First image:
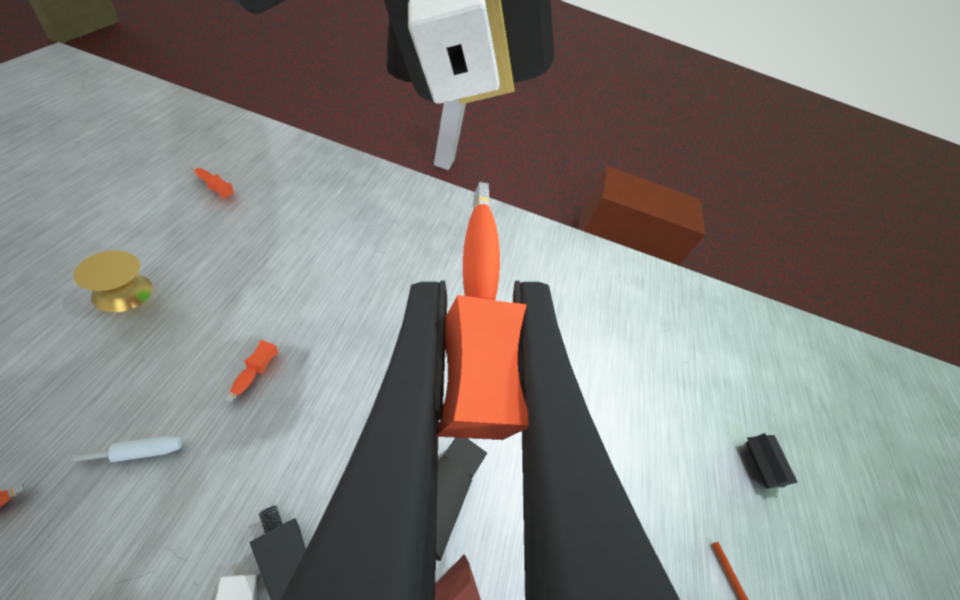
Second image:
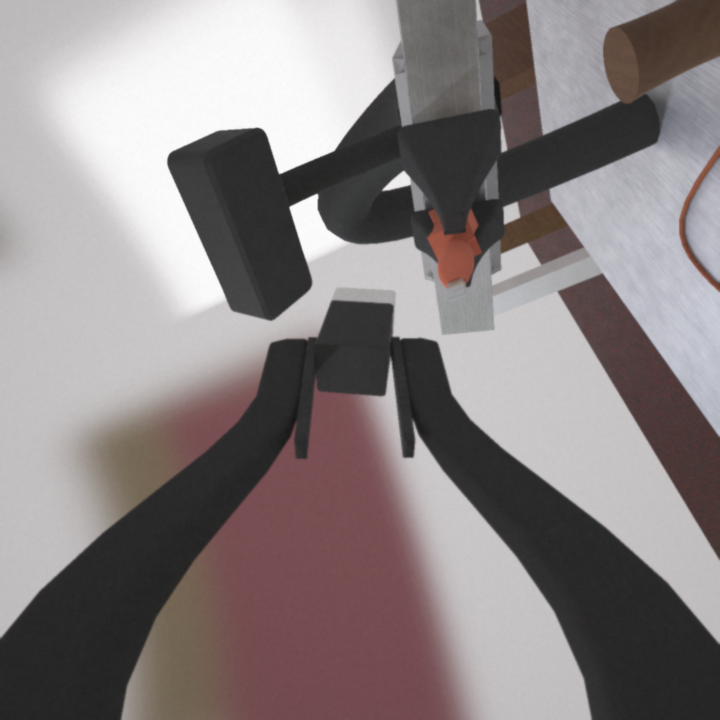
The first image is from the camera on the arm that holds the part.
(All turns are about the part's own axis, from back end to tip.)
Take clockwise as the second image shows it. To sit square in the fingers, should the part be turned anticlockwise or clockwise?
clockwise
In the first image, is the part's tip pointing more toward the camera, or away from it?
away
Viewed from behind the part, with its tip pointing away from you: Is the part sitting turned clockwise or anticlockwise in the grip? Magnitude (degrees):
17° clockwise
